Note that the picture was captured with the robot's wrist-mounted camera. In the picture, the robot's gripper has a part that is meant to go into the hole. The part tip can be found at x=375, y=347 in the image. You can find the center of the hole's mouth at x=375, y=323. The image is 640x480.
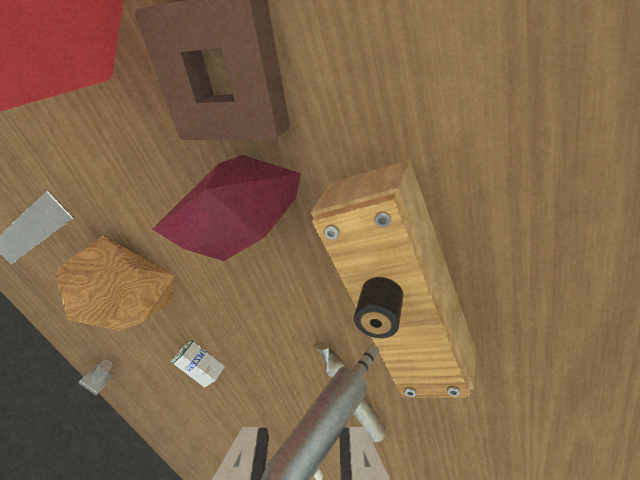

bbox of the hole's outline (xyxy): [369, 318, 382, 327]
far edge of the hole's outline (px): x=375, y=327
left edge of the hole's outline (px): x=369, y=321
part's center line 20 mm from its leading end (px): x=341, y=397
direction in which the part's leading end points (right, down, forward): [0.56, -0.45, 0.69]
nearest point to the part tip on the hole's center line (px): x=370, y=347
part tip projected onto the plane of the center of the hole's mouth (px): x=380, y=324
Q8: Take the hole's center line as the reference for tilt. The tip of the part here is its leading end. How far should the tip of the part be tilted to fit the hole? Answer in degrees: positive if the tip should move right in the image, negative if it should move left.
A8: -18°
